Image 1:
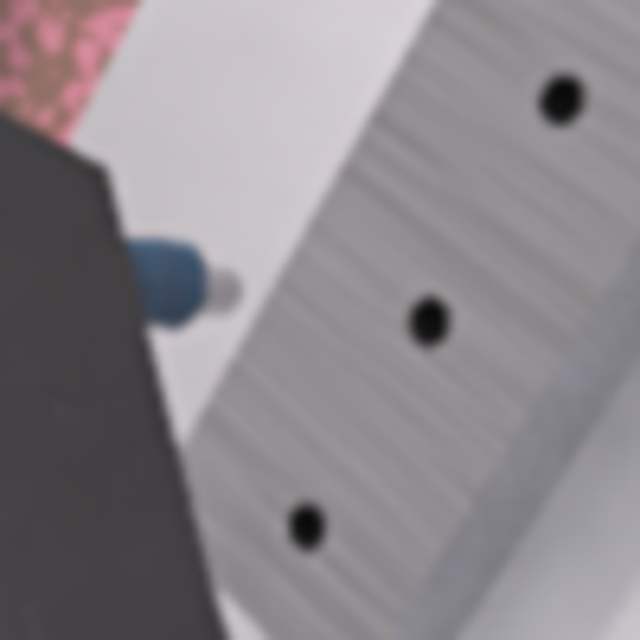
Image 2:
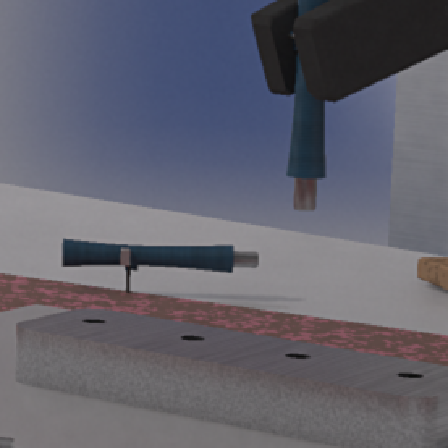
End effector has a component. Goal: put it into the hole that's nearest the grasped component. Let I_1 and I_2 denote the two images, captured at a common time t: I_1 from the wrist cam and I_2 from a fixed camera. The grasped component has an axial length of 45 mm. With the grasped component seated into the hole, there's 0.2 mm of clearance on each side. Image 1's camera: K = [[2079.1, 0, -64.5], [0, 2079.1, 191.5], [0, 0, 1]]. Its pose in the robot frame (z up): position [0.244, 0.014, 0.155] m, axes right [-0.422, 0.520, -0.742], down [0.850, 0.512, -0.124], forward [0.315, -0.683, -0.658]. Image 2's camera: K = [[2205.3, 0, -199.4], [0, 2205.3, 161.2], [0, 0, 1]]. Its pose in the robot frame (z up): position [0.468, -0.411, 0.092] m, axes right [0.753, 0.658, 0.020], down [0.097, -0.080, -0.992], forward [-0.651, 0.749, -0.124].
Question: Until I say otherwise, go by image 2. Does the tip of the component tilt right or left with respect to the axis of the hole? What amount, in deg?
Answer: 0.1 deg right
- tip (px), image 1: [226, 292]
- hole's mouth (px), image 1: [429, 321]
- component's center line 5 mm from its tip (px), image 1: [180, 286]
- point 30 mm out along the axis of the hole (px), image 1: [182, 286]
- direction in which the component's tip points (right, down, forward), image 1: [0.74, 0.13, 0.66]
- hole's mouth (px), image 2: [297, 356]
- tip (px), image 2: [304, 209]
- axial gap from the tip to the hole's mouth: 25.3 mm
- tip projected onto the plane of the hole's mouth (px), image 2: [297, 356]
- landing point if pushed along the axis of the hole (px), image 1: [430, 321]
